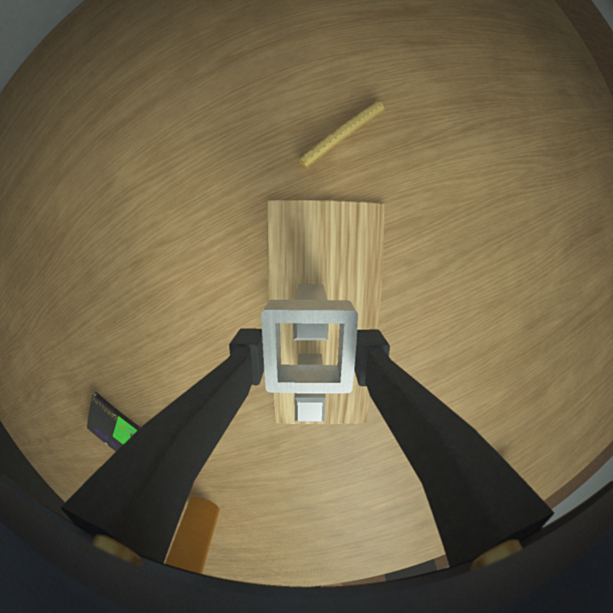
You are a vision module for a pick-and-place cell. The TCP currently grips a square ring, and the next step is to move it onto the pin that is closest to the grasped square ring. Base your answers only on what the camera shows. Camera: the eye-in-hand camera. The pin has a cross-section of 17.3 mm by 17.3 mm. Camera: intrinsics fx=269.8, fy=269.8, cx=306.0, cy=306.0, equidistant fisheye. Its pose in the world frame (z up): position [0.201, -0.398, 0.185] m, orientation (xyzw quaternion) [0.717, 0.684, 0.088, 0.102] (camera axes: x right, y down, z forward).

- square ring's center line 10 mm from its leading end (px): (309, 348)
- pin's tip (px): (310, 324)
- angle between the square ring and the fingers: 0°
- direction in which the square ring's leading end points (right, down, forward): [0.01, -0.26, 0.96]
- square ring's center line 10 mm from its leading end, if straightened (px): (309, 348)
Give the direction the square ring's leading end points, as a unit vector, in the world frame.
[0.00, 0.00, -1.00]
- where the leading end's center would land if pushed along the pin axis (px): (309, 331)
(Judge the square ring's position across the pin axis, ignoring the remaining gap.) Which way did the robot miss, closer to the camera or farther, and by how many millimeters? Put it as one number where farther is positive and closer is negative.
+3.1 mm
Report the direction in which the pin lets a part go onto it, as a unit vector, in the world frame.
[0.00, 0.00, -1.00]
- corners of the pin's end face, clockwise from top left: (296, 311), (325, 311), (324, 337), (297, 337)
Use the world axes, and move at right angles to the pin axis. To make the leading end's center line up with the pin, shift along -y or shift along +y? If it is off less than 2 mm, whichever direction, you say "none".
none
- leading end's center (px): (309, 339)
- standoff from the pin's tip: 10.2 mm
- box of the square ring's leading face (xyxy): [267, 299, 351, 374]
